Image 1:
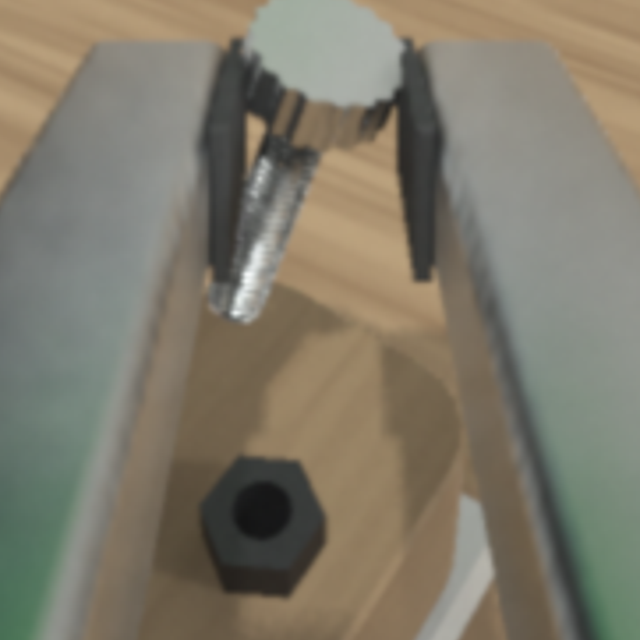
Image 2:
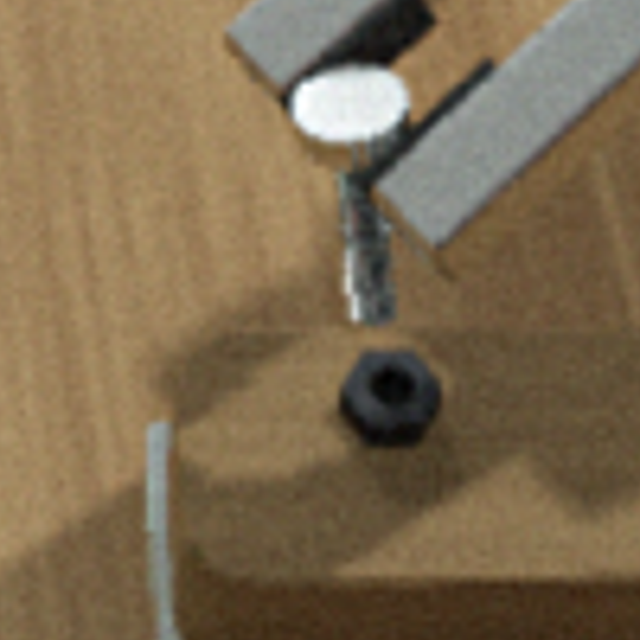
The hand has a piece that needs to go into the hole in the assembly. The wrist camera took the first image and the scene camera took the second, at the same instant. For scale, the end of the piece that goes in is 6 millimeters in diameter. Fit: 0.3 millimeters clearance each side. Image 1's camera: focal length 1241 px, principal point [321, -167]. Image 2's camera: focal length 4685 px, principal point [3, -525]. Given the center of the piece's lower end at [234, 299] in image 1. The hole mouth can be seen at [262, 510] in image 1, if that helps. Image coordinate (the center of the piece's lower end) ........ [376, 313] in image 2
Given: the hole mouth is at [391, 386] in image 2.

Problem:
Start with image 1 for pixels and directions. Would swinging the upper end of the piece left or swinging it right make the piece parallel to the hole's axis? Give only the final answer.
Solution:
Left

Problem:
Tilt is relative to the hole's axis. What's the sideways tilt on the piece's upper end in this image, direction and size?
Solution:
Right, 16°

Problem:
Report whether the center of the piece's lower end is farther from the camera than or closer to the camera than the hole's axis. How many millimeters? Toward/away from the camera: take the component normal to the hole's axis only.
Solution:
Farther, 7.2 mm

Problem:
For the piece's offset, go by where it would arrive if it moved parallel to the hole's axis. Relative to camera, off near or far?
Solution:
Far

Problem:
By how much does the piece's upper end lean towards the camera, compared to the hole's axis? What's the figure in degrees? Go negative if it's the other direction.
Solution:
2

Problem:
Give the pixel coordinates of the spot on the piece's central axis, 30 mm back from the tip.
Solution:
[313, 89]

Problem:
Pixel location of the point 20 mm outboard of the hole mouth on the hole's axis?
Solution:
[257, 394]

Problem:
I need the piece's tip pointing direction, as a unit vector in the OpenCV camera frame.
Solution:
[-0.27, 0.81, 0.51]

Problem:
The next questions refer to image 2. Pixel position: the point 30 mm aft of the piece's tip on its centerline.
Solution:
[354, 134]

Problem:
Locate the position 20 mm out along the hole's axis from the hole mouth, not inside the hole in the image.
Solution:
[402, 299]

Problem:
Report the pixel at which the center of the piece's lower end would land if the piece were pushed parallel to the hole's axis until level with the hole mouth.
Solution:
[362, 424]

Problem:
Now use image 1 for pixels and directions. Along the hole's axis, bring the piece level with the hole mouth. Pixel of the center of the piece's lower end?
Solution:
[242, 448]

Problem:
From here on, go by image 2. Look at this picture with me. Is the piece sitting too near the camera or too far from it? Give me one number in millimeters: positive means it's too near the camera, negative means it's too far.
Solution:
+6.7 mm

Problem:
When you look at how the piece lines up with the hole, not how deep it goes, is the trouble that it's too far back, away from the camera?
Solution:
No
